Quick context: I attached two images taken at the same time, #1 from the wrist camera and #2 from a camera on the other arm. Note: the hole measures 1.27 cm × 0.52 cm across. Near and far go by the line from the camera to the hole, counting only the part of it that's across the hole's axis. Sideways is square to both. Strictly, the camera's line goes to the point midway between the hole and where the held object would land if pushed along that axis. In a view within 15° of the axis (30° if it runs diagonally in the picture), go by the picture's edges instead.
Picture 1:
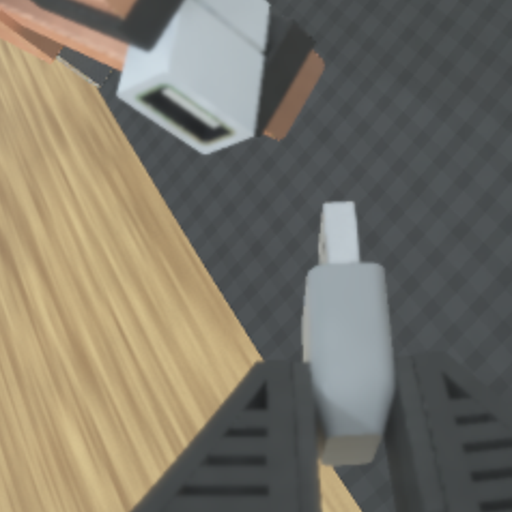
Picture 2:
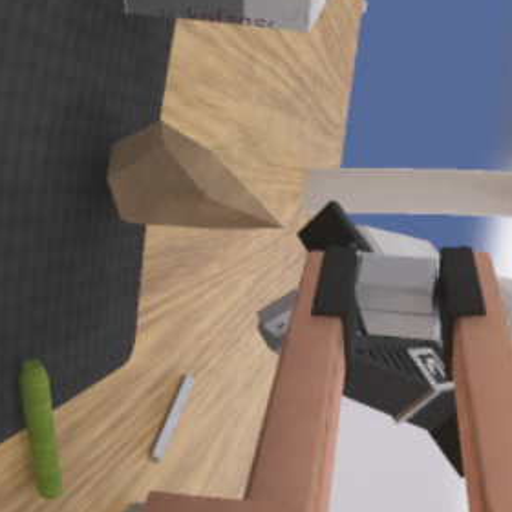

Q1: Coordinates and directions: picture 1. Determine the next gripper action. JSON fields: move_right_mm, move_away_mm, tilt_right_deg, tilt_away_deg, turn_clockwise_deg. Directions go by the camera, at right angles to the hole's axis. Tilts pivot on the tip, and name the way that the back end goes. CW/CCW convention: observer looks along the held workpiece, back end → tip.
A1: {"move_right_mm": -22.2, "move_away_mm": -22.6, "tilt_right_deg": -7, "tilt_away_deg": 6, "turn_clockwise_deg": -40}
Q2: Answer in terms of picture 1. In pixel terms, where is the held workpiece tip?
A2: (335,224)
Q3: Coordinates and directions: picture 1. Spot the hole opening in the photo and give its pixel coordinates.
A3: (186,115)
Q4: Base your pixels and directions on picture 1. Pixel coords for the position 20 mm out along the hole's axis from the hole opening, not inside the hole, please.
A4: (159,253)
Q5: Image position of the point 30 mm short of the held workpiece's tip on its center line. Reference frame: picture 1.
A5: (348,412)
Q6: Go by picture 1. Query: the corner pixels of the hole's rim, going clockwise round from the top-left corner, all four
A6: (137,97), (165,84), (233,132), (204,143)
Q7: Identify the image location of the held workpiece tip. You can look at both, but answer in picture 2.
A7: (279,306)
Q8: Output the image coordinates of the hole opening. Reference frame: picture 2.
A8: (404,319)
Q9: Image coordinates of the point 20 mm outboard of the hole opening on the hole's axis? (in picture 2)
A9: (411,350)
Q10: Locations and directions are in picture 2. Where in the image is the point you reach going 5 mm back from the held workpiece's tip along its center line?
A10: (284,312)
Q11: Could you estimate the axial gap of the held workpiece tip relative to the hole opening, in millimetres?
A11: 1.6 mm
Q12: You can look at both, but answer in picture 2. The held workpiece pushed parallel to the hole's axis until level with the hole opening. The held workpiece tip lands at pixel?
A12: (278,304)
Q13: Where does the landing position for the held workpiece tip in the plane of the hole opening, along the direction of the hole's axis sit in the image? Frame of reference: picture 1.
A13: (336,214)
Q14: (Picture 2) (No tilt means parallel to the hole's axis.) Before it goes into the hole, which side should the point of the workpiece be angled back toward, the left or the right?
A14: It should be angled back toward the right.
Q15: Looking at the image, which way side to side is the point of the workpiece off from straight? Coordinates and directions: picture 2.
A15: Left
